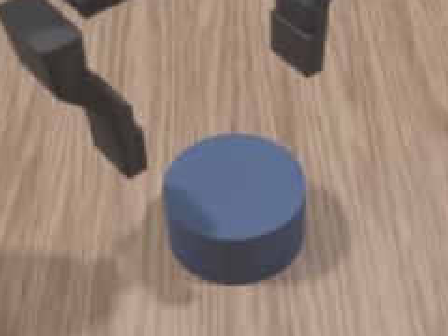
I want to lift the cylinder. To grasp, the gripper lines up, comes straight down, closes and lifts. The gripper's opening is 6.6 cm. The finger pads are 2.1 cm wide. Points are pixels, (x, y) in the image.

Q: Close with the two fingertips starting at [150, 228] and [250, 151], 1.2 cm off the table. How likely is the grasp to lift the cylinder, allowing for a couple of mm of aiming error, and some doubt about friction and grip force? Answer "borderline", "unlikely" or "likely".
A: borderline
